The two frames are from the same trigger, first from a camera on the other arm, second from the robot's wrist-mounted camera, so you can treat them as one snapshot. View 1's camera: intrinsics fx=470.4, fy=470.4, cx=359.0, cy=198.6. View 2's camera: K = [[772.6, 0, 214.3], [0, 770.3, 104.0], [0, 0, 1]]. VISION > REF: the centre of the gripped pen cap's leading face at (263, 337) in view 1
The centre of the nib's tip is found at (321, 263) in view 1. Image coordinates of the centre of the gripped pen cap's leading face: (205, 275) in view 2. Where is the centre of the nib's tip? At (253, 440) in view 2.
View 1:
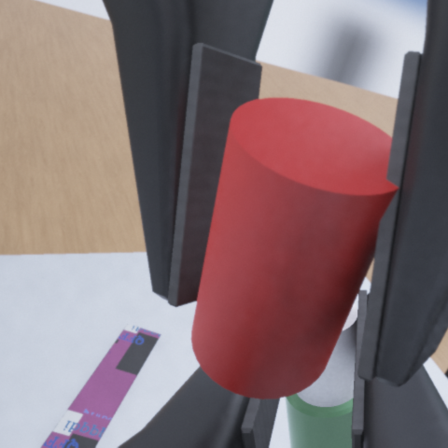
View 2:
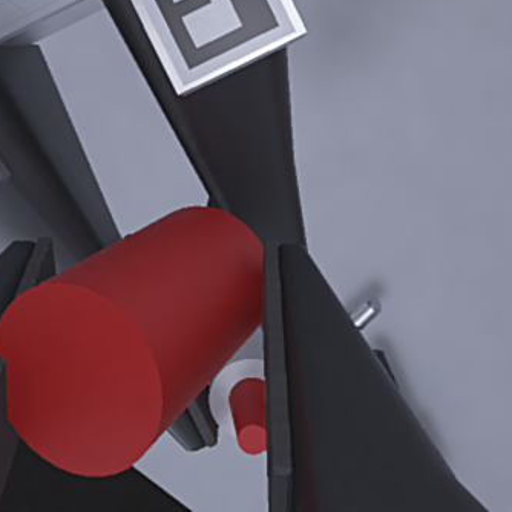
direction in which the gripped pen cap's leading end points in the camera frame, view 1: [-0.31, 0.80, 0.52]
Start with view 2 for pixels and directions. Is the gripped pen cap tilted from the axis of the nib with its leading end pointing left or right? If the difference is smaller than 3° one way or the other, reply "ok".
right
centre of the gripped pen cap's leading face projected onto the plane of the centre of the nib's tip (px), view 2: (207, 267)
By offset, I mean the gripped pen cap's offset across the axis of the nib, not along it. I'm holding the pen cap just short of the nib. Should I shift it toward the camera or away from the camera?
I should shift it away from the camera.
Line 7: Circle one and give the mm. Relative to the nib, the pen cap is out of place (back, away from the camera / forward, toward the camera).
Forward, toward the camera, 23.8 mm
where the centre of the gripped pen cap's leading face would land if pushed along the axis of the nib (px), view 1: (266, 356)
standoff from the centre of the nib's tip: 3.3 mm
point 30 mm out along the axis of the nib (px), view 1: (312, 98)
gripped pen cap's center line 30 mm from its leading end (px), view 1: (324, 143)
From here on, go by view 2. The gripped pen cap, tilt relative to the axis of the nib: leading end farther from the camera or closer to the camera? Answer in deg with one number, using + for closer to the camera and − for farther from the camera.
1.6
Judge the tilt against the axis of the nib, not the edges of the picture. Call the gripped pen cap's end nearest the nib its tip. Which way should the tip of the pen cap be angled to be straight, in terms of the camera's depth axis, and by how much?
Away from the camera, 1.6°
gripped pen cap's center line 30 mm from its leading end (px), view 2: (74, 378)
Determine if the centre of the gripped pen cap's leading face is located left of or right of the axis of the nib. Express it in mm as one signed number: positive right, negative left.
-7.0
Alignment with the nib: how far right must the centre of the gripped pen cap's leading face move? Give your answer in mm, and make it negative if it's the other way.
7.0
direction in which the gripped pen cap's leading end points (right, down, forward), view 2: [0.39, -0.11, 0.91]
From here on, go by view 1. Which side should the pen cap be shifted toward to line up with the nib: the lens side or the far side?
the far side
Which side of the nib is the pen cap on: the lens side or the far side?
the lens side
